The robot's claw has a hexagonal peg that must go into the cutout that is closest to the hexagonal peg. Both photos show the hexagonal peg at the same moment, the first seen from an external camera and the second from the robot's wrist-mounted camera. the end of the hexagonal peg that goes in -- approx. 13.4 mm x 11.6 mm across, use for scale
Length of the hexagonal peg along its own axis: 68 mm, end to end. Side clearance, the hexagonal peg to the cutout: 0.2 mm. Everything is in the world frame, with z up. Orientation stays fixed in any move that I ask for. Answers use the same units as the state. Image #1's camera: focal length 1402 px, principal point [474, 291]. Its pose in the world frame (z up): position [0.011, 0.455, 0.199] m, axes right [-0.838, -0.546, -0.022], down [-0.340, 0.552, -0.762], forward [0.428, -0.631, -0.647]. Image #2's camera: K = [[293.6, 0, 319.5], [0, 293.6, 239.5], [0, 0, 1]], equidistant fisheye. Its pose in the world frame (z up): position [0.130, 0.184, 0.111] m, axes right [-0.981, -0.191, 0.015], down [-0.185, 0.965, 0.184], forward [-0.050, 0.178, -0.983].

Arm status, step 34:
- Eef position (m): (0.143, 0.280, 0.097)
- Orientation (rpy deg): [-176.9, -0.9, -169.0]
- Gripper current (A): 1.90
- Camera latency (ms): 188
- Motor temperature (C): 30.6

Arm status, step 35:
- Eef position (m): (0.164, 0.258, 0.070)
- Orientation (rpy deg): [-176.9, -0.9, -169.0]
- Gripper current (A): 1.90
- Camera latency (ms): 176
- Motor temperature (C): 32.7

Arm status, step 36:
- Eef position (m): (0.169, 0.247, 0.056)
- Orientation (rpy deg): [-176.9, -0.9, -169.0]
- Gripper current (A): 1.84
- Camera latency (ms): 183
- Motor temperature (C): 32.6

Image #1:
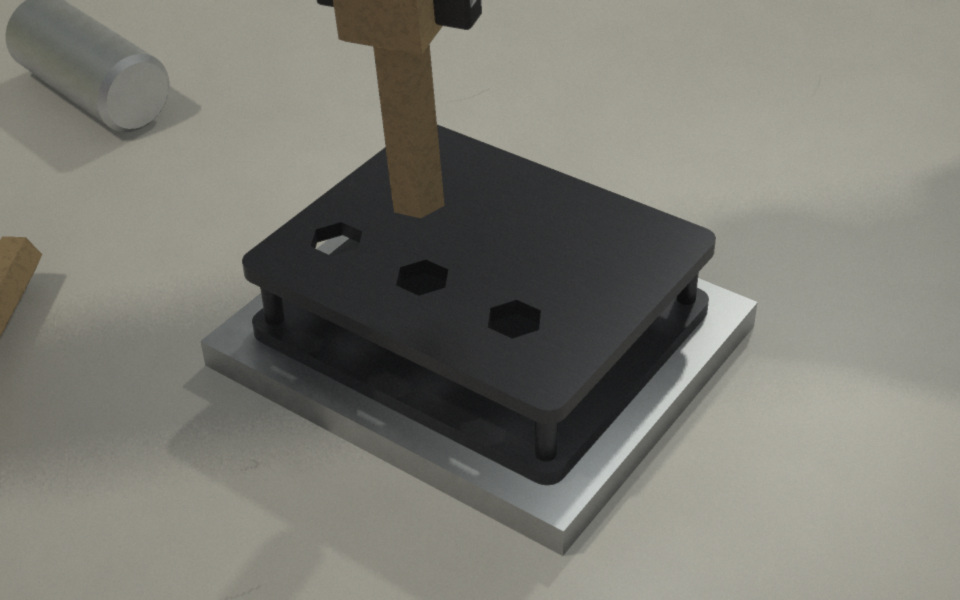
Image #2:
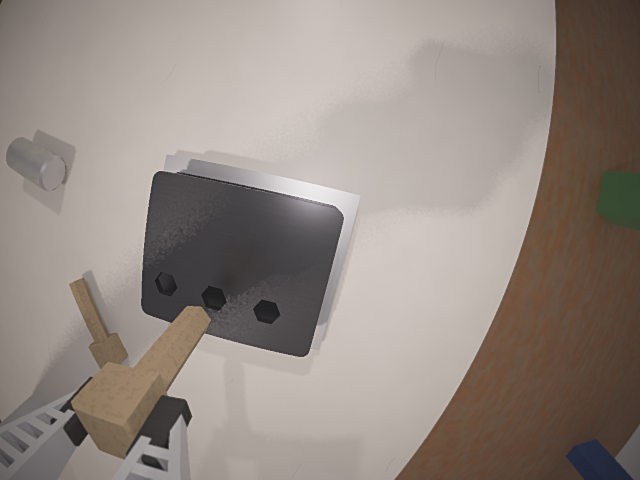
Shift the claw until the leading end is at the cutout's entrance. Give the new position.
(0.169, 0.247, 0.033)
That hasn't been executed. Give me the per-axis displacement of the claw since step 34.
(0.026, -0.033, -0.041)
